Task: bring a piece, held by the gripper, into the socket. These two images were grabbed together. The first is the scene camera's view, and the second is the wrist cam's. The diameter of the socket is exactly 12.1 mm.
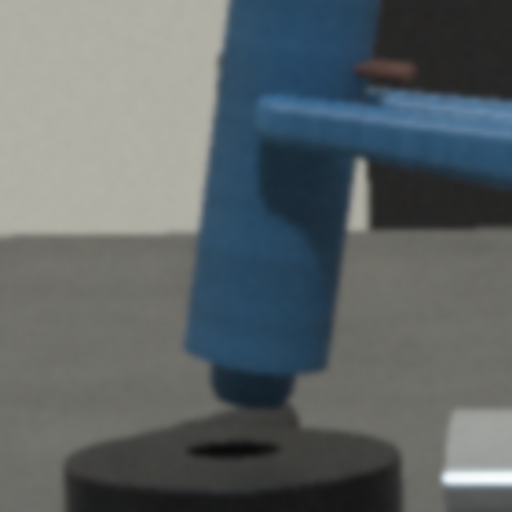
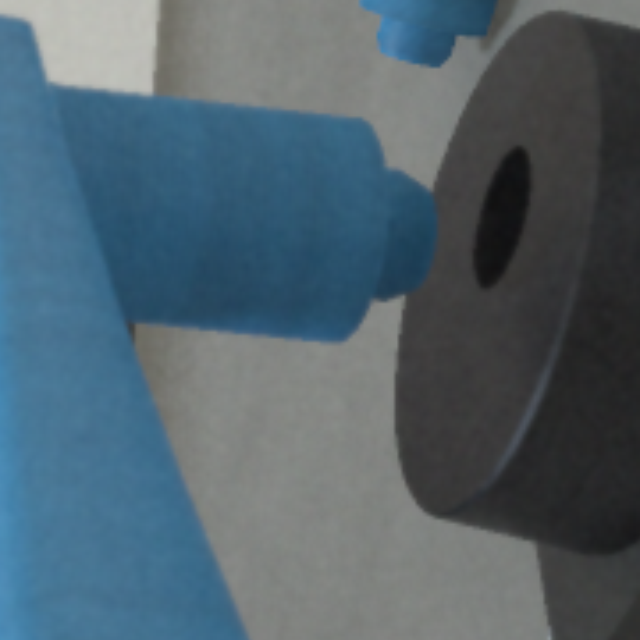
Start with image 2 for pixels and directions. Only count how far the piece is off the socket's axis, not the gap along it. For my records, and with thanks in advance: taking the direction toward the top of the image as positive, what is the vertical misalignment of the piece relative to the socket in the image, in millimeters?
-3.2 mm

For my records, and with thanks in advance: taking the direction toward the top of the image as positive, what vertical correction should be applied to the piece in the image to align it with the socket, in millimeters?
+3.2 mm

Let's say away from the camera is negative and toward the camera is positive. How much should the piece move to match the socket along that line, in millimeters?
-1.2 mm

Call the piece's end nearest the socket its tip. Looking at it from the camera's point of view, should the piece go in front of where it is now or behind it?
behind

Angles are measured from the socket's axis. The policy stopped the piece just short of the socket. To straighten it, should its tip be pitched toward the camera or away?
Its tip should be pitched toward the camera.

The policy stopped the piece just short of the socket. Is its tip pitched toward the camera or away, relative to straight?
Its tip is pitched away from the camera.

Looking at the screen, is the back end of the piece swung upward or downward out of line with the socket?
downward

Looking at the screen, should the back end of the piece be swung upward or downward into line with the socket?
upward
